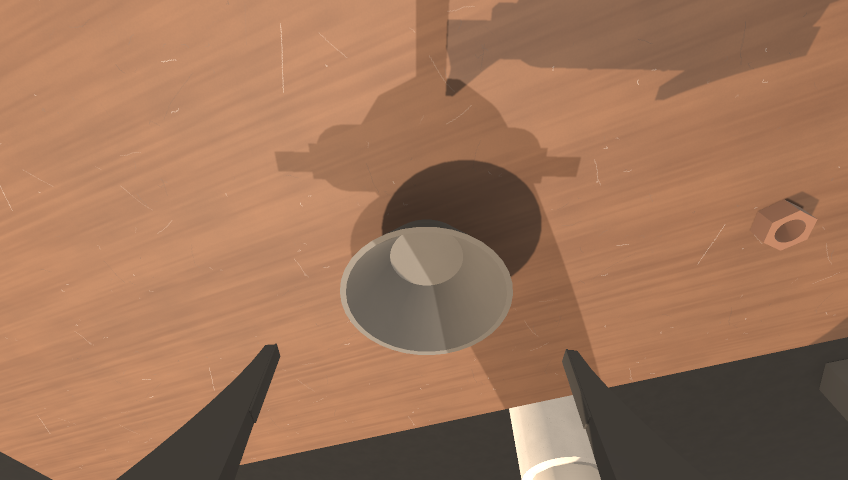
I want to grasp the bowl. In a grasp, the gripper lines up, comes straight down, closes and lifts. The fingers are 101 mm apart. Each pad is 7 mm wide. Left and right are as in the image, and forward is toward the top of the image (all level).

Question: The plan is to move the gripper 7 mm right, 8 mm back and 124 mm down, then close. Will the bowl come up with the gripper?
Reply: No.

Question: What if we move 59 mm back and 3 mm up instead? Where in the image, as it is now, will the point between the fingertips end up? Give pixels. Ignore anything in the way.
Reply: (421, 449)

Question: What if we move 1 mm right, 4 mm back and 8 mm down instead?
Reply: (423, 343)

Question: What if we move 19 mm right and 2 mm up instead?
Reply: (475, 358)

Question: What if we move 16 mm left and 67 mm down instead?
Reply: (389, 242)

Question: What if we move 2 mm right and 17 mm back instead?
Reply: (426, 382)

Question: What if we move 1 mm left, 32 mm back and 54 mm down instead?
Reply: (421, 308)

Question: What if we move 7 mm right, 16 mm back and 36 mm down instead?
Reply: (437, 312)
